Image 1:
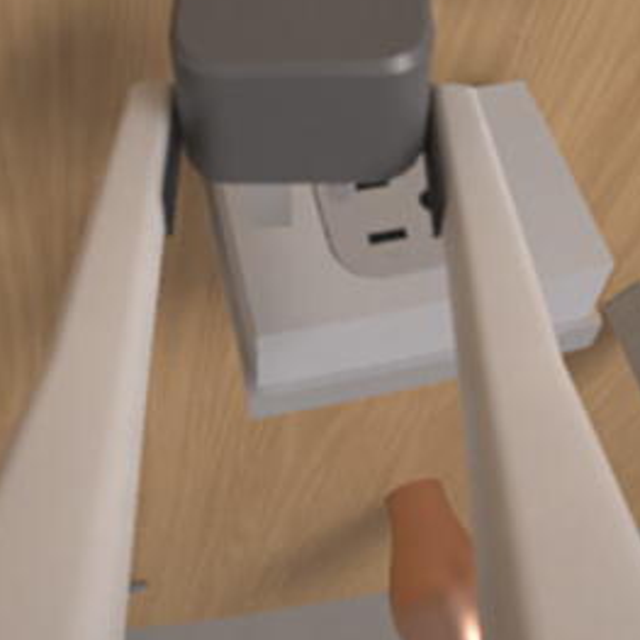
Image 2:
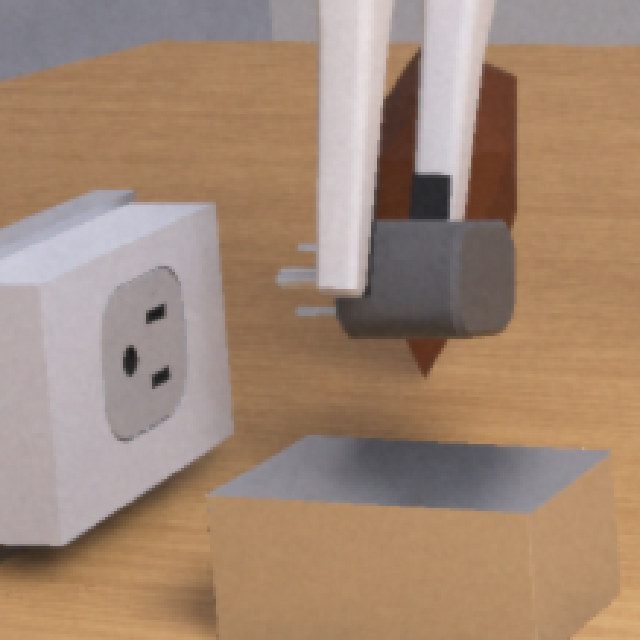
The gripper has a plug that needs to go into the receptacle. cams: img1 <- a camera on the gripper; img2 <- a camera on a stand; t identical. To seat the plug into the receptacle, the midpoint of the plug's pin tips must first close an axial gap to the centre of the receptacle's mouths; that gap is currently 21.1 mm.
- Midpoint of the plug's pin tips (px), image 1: (304, 193)
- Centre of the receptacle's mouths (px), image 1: (404, 204)
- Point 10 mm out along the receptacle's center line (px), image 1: (410, 171)
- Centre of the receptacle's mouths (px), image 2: (145, 352)
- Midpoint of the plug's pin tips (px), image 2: (292, 279)
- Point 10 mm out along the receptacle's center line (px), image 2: (192, 353)
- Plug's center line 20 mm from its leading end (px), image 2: (387, 278)
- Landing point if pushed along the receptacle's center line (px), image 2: (196, 278)
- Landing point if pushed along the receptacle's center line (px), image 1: (300, 264)
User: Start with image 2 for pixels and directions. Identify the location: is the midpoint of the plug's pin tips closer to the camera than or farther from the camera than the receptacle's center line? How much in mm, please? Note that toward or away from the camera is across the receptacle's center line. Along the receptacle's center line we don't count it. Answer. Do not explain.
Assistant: 19.2 mm farther
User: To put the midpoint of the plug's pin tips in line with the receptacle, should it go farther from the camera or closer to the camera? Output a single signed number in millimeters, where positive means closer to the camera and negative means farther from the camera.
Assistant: +19.2
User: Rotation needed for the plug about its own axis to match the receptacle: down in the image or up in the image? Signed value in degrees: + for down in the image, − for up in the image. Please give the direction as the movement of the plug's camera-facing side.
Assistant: +12.6
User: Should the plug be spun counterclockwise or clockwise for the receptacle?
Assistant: Counterclockwise
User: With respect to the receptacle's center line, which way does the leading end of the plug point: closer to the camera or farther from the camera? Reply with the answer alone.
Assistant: Closer
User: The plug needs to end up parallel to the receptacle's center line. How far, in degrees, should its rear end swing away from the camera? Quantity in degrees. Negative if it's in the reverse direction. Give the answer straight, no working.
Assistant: -2.4
